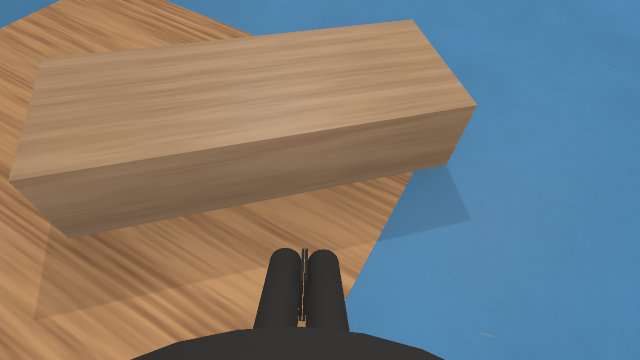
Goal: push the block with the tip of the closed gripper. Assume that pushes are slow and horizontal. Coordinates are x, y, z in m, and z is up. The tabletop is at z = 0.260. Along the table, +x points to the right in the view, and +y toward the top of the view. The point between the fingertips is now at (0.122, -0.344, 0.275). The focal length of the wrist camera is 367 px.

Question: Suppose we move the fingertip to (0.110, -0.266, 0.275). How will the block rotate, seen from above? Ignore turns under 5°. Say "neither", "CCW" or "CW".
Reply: CCW

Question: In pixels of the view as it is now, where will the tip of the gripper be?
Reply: (282, 111)

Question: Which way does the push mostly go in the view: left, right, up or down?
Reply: up

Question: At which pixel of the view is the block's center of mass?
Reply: (260, 116)

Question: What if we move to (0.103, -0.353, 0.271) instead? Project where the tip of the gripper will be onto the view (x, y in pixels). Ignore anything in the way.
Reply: (247, 294)

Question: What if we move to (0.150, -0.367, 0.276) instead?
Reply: (390, 333)
